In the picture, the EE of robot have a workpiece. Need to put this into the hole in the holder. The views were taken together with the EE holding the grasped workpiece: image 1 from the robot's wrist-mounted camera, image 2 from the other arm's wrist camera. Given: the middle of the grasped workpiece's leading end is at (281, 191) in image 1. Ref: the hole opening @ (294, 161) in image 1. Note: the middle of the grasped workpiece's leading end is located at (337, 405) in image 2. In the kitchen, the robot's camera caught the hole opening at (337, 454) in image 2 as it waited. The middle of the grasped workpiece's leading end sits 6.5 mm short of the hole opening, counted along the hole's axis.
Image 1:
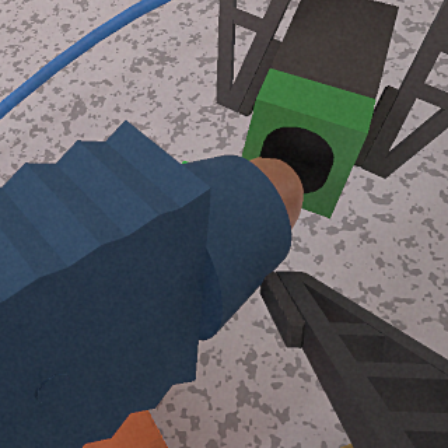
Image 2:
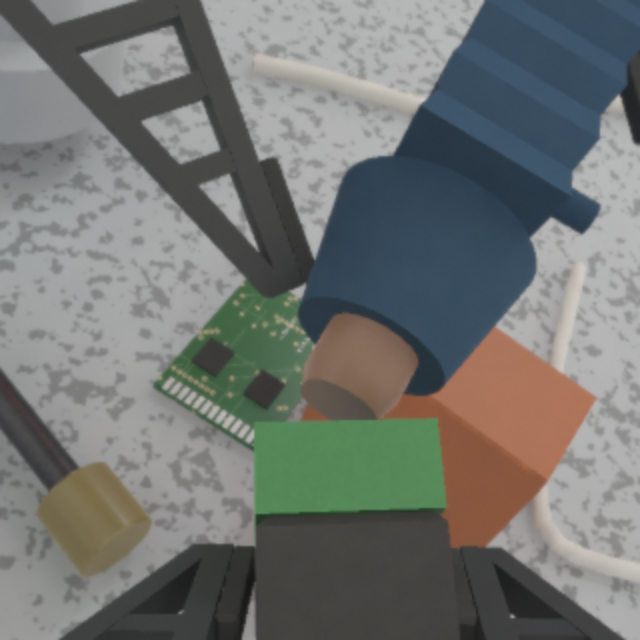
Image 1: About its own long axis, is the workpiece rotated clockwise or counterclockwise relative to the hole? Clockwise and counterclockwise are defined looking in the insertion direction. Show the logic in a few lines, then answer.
Across its tip, its midline runs from (261, 177) to (301, 206)
Matched to the hole, that would run from (262, 174) to (301, 208)
So it's rolled about 9° counterclockwise
Answer: Counterclockwise
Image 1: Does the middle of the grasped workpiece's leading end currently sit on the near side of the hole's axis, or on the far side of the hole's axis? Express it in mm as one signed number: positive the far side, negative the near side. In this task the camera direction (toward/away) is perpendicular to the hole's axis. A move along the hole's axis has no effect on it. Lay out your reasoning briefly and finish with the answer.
Image 1: tip at (281, 191), hole at (294, 161)
Image 2: tip at (337, 405), hole at (337, 454)
Let g be the gap along the axis, d the offset away from image 1's camera, and s the offset to the right in image 1
s ≈ -0.5 mm
In image 1 it looks 5.8 mm out along the axis: 0.71 g + 0.71 d = 5.8
In image 2 it looks 5.7 mm out along the axis: 0.96 g - 0.29 d + 0.03 s = 5.7
Solving: g = 6.5 mm, d = 1.7 mm
Answer: 1.7
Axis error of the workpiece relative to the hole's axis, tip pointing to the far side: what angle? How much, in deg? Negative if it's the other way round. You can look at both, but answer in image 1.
2
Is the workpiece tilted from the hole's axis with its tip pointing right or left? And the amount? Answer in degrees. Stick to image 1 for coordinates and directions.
Right, 31 degrees
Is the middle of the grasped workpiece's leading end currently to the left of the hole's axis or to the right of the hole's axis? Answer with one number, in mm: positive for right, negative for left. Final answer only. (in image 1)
-0.5
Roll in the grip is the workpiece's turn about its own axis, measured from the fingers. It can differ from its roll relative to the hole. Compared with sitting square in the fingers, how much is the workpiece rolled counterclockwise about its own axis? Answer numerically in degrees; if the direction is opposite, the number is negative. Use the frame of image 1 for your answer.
6
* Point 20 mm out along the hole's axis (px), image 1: (266, 243)
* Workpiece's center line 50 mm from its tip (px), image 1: (35, 328)
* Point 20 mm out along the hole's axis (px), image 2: (328, 296)
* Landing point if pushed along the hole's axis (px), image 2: (340, 458)
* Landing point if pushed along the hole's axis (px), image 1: (289, 166)
